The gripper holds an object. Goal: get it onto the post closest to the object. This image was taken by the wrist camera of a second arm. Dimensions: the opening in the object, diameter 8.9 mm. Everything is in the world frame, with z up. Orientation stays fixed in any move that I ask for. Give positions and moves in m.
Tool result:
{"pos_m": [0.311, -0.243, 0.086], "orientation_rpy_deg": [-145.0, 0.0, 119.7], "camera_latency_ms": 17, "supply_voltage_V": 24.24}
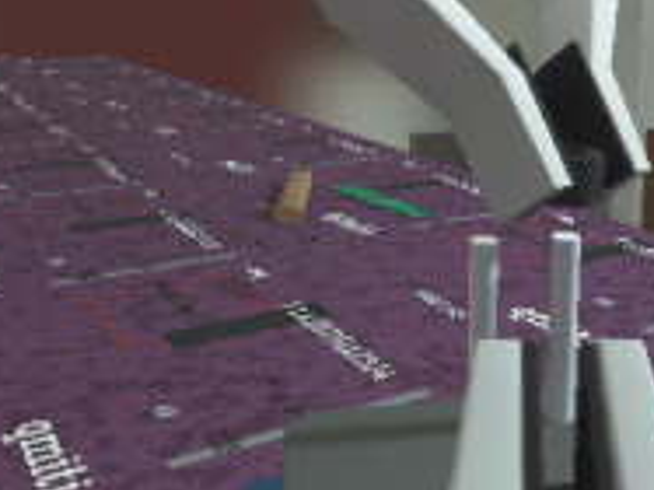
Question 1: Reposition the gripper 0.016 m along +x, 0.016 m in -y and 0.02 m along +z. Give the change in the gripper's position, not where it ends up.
[0.016, -0.016, 0.020]
